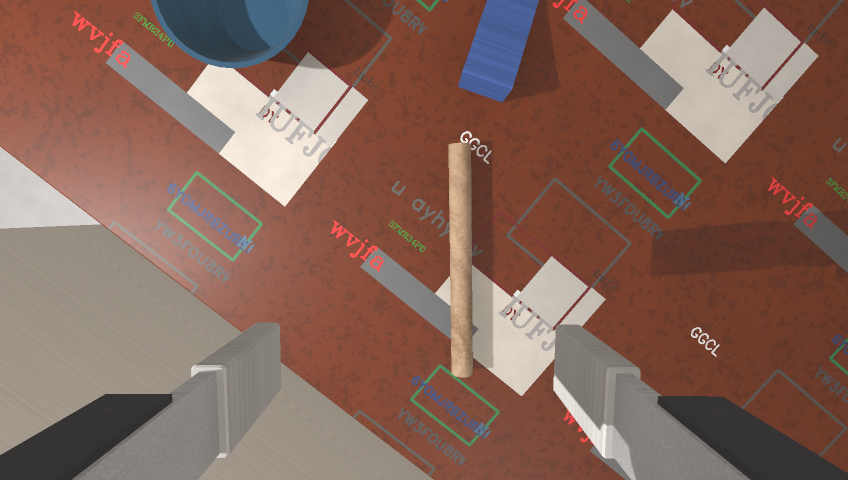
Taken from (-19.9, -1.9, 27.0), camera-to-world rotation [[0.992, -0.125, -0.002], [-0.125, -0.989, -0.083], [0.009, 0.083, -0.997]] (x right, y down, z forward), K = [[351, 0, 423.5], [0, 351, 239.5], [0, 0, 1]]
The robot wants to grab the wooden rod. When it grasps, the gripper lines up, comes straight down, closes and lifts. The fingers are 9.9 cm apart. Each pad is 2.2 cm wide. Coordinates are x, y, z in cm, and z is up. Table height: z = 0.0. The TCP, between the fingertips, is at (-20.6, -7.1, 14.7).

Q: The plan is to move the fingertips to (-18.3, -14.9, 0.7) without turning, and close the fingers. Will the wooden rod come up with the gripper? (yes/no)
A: yes

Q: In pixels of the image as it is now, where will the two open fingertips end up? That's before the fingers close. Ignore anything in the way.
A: (397, 375) and (525, 376)

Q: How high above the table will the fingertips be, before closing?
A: 0.7 cm
